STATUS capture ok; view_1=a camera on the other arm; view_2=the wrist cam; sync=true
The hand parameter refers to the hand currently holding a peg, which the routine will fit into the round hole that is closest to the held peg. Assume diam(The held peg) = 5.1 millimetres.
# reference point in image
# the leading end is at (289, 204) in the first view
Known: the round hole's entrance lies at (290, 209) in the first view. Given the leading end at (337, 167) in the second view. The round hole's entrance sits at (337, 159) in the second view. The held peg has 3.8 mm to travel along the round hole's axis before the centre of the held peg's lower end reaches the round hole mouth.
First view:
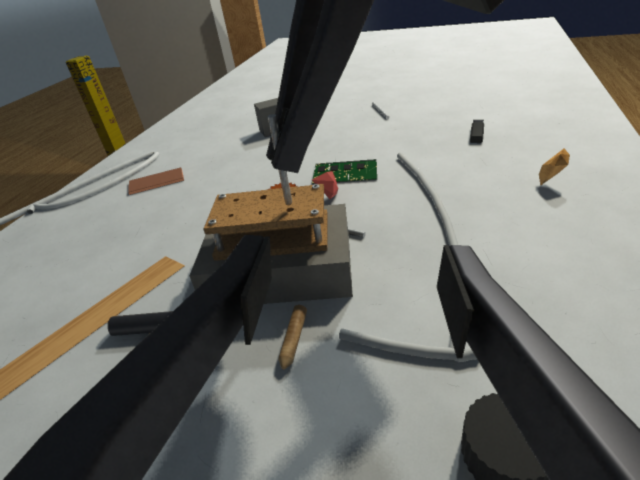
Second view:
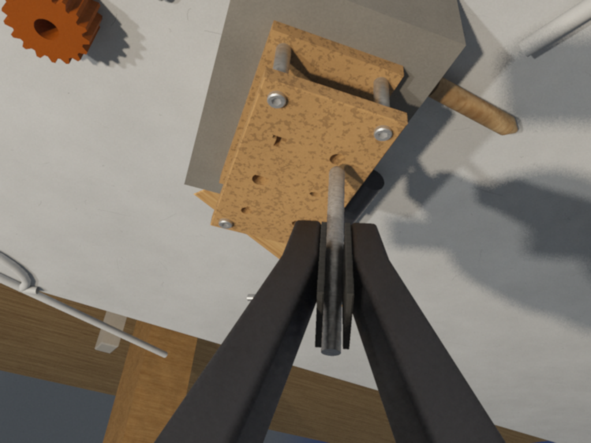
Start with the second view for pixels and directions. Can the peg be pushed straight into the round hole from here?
Yes. It's lined up and straight, so guide it straight in.
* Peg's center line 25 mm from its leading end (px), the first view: (282, 171)
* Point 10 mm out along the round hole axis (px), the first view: (287, 197)
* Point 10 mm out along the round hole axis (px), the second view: (336, 182)
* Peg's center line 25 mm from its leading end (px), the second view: (335, 231)
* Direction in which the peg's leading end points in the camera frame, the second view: [0.07, -0.82, 0.57]
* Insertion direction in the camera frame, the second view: [0.07, -0.82, 0.57]
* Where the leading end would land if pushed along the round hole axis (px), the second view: (337, 159)
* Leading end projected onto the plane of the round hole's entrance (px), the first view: (290, 209)
